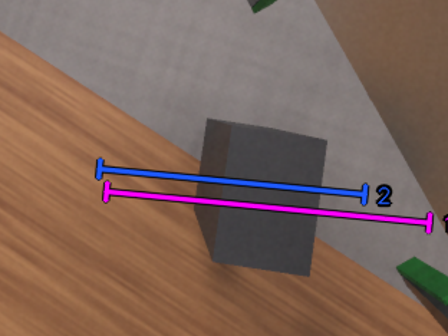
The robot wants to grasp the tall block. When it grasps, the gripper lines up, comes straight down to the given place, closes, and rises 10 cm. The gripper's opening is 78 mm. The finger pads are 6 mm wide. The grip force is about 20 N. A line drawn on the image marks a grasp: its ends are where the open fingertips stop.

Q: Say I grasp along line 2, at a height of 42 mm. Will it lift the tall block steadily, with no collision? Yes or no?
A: Yes
